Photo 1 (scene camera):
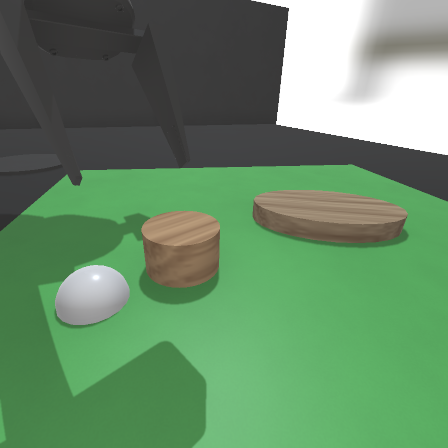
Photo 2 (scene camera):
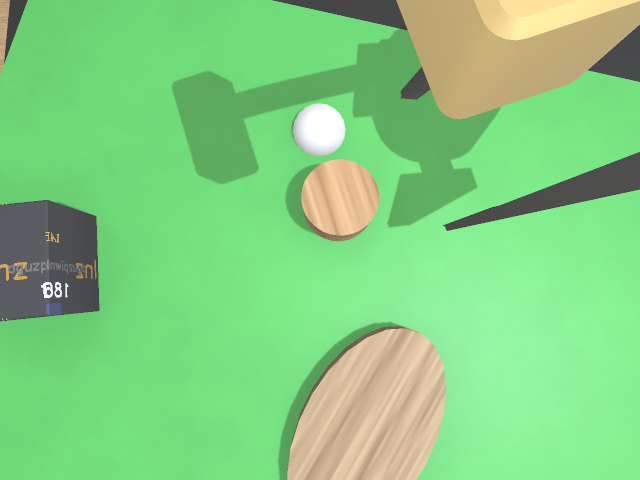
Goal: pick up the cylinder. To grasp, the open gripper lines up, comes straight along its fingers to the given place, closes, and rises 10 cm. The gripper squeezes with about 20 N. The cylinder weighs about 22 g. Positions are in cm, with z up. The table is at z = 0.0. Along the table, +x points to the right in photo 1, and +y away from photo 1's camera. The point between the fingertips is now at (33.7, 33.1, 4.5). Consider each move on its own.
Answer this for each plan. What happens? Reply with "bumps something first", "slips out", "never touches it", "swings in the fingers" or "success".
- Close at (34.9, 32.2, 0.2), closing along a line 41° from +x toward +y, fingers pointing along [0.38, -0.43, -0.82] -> bumps something first
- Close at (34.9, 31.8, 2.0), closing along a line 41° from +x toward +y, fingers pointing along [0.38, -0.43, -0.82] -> never touches it
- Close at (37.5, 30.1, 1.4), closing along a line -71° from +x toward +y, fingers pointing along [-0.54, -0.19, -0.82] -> success
